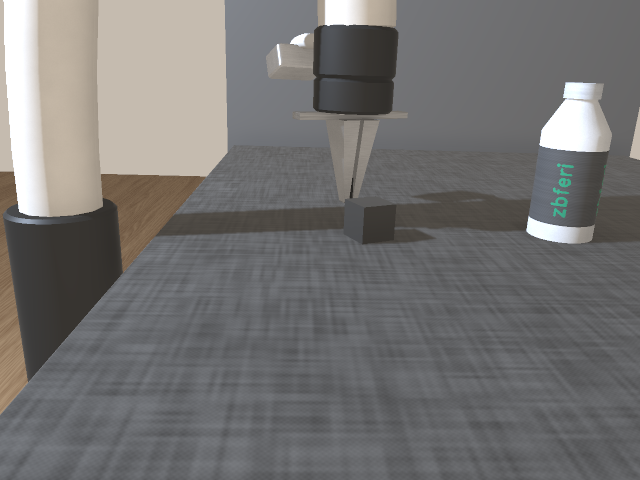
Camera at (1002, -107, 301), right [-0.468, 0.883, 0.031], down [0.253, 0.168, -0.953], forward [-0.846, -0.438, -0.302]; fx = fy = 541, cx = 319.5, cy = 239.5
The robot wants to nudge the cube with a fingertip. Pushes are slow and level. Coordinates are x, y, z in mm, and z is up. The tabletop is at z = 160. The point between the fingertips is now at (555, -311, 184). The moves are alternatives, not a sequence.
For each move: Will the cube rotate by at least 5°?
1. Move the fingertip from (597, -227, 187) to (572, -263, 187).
Yes
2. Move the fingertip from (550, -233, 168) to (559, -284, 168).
Yes
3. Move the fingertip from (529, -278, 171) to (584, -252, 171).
Yes
